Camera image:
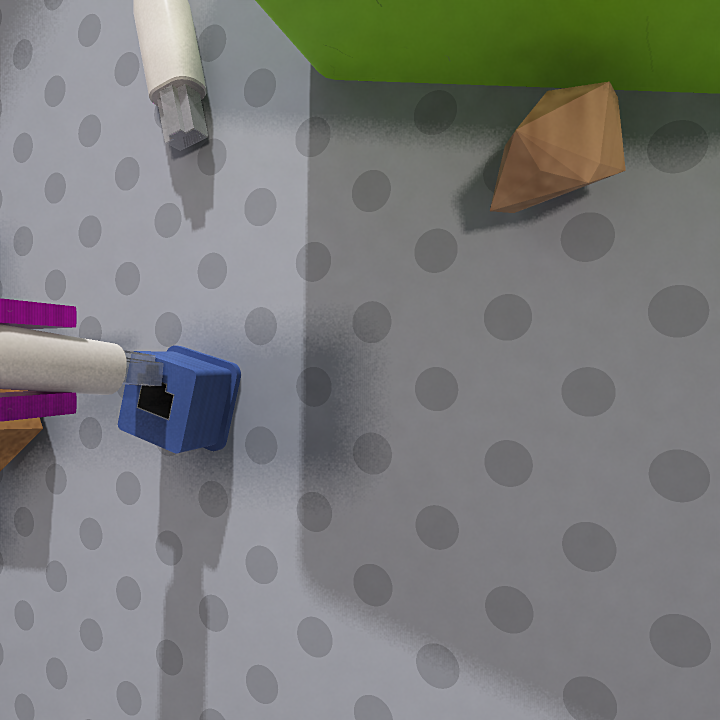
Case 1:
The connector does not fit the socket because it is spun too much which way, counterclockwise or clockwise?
counterclockwise
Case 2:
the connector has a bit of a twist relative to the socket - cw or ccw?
ccw
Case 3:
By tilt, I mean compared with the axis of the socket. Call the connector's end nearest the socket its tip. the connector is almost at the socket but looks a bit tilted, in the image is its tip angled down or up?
its tip is angled down.
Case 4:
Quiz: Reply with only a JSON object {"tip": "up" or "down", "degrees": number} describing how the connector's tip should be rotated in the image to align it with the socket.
{"tip": "up", "degrees": 7}
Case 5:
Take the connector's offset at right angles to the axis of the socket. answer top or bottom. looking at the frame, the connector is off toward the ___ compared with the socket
top
